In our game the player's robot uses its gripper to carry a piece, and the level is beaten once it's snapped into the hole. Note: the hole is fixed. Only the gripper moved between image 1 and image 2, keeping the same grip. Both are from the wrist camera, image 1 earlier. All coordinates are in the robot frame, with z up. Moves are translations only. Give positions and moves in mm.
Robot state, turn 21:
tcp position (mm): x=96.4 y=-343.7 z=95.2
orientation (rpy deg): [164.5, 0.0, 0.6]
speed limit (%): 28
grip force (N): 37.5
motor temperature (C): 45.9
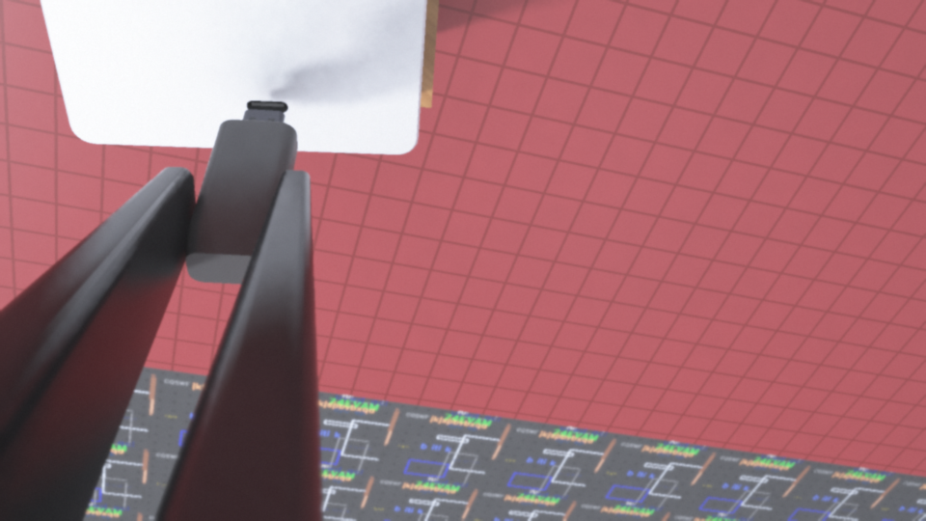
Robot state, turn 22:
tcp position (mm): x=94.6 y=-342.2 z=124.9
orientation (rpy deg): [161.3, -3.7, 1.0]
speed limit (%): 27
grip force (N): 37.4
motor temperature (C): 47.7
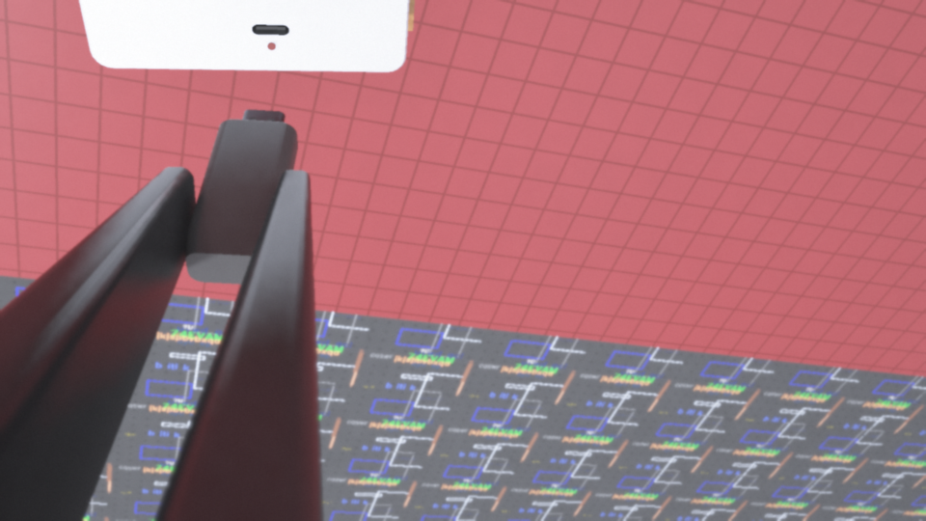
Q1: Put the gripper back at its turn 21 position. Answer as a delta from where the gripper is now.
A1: x=1.8 y=-1.5 z=-29.7

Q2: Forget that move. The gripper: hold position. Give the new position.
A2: x=94.6 y=-342.2 z=124.9

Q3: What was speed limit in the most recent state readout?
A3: 27%
